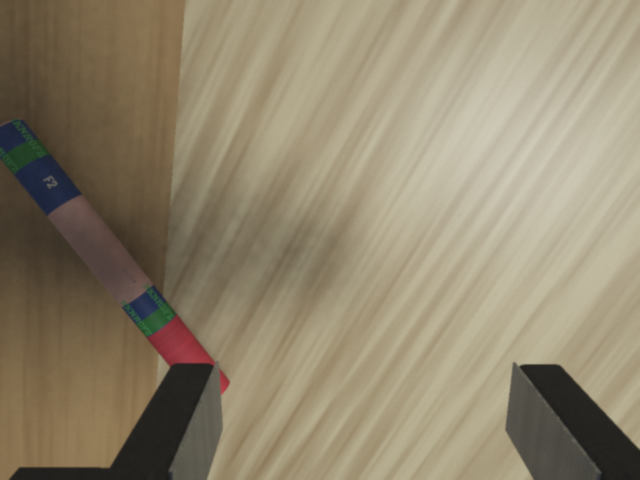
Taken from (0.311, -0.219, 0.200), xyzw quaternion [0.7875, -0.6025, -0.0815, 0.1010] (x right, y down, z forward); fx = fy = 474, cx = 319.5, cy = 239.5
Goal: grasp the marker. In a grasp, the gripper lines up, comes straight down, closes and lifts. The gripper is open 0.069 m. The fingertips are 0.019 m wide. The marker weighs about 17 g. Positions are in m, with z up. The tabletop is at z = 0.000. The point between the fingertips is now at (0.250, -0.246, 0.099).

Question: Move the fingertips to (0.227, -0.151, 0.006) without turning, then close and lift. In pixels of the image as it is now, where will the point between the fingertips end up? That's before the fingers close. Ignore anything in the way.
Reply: (118, 265)

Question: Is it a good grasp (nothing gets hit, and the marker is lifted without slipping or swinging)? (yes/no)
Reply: yes
